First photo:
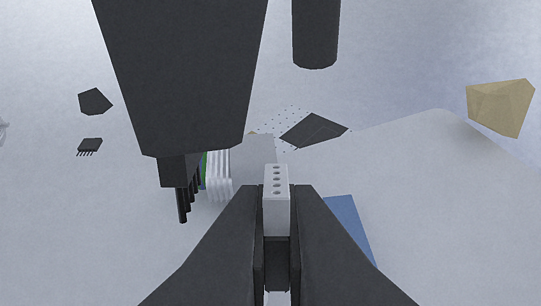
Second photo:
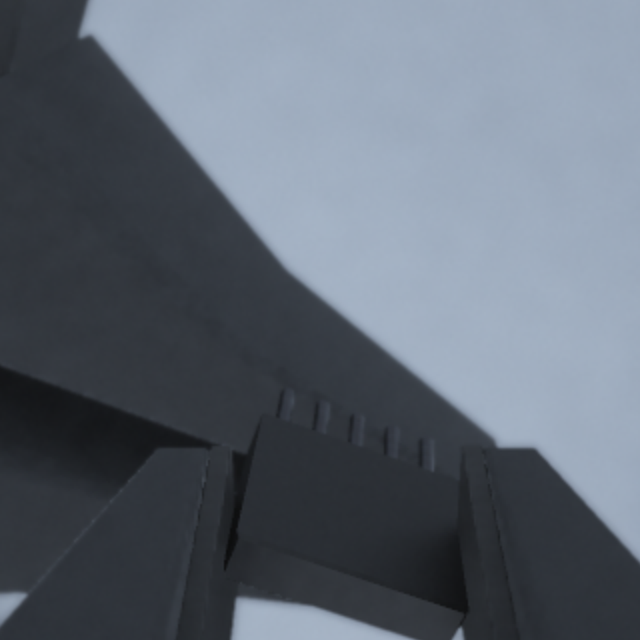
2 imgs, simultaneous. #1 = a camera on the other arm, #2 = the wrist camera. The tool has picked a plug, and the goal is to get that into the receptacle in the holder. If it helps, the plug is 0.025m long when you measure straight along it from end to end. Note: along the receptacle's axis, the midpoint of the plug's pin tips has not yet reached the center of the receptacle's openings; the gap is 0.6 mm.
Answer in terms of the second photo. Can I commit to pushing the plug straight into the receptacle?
No. Tilt the plug's tail end 3 deg right, pivoting on its tip. Shift the plug 4.0 mm right and 20.0 mm away from the camera. Then slide it straight in.

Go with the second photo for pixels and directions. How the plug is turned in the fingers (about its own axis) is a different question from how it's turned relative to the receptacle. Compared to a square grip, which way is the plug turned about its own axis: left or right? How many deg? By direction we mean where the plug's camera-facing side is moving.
Right, 21 deg
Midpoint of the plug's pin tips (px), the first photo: (191, 201)
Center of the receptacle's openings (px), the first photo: (276, 178)
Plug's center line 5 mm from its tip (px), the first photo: (188, 178)
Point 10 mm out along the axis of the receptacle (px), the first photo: (275, 136)
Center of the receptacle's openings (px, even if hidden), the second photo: (405, 576)
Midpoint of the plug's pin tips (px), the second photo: (357, 418)
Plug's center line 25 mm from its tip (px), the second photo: (344, 594)
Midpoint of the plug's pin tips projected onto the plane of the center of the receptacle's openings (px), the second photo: (357, 415)
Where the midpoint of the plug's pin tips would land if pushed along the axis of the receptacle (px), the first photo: (191, 203)

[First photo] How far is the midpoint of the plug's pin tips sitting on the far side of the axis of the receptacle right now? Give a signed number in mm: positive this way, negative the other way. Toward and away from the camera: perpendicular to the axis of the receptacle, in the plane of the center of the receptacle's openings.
-9.8

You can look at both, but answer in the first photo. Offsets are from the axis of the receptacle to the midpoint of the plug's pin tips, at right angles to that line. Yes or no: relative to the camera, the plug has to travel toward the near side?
No

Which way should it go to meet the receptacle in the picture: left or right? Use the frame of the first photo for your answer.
Right

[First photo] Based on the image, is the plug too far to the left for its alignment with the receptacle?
Yes
